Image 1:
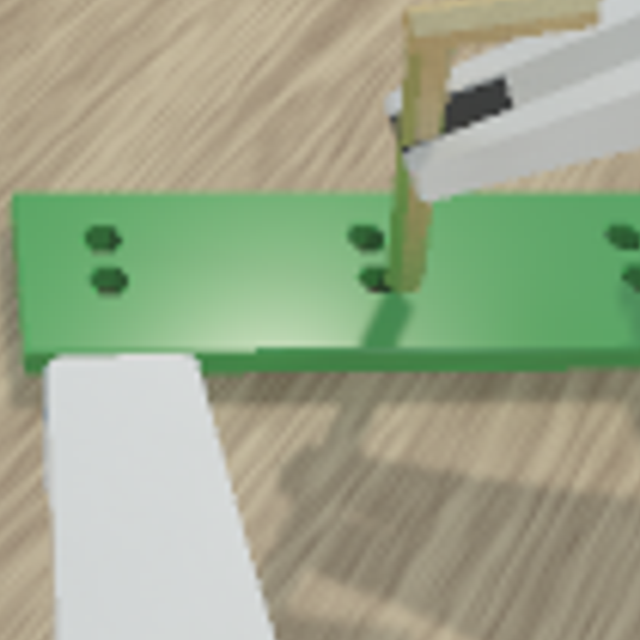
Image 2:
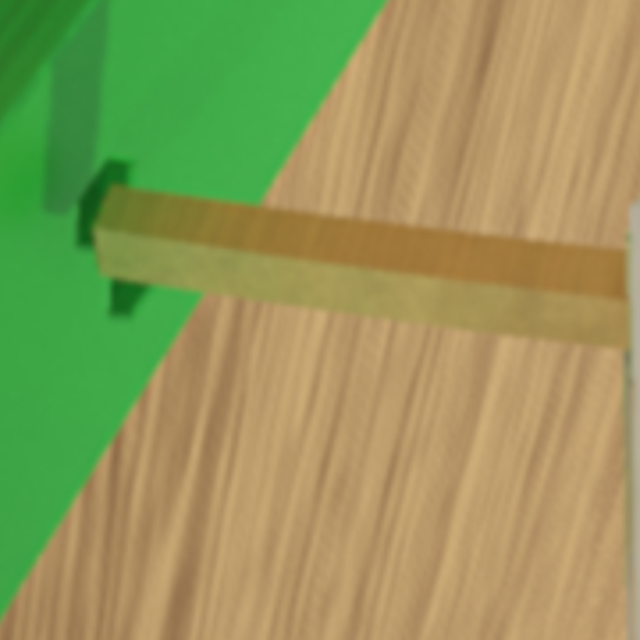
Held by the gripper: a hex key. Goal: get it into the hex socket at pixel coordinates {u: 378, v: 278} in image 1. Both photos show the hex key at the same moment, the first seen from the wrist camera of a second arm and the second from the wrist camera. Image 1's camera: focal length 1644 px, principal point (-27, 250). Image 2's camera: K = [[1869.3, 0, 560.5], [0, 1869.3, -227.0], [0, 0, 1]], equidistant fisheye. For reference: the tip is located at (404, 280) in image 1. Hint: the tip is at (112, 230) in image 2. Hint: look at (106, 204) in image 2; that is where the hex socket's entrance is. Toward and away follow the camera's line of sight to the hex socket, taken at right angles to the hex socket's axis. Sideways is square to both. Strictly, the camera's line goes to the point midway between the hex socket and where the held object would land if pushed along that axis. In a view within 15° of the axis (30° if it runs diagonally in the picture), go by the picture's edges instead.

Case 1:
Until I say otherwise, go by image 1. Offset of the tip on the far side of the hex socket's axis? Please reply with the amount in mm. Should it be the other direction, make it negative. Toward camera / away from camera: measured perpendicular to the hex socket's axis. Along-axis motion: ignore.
-1.9

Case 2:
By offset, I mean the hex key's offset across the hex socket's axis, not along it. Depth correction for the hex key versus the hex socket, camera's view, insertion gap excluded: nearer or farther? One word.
farther

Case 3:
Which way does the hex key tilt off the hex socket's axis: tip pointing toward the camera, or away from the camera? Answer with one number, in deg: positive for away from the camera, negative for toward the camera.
11

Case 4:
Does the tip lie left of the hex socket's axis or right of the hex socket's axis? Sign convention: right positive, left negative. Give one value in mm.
4.4

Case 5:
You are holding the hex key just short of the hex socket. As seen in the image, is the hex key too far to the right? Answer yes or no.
Yes

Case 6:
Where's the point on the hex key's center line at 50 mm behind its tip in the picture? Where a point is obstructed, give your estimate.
(424, 95)

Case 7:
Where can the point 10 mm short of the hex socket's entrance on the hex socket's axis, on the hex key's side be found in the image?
(391, 240)

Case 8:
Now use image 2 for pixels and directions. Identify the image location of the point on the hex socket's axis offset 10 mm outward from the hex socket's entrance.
(229, 257)

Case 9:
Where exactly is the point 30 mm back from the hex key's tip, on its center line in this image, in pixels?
(553, 291)

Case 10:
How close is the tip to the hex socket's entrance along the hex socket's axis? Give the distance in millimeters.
3.5 mm

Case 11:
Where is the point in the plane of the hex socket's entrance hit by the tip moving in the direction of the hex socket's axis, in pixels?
(70, 211)

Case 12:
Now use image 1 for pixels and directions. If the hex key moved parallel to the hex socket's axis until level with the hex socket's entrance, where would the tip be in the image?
(399, 293)
